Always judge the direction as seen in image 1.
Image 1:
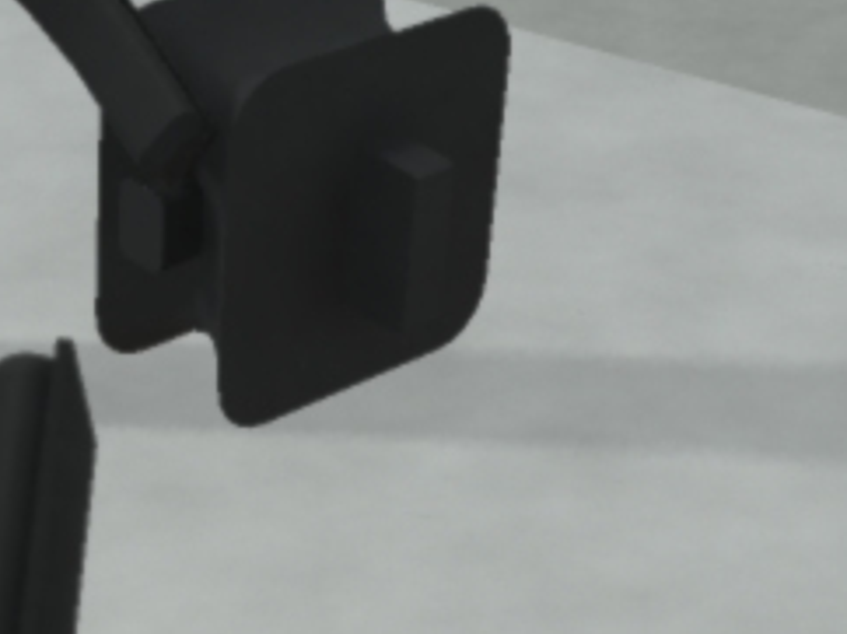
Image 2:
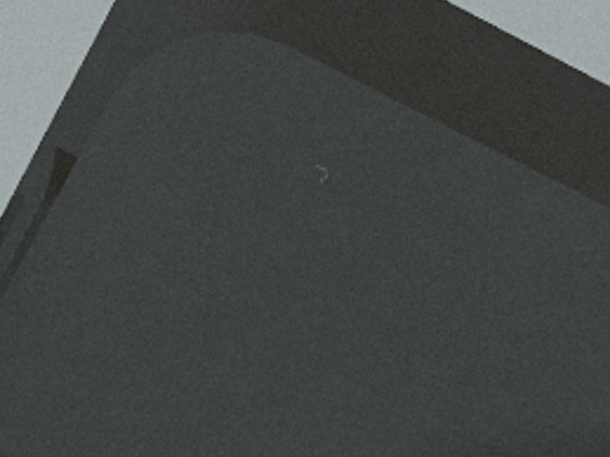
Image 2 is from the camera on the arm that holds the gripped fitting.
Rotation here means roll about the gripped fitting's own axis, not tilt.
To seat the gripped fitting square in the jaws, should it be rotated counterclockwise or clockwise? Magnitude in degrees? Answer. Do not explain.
28.6° clockwise
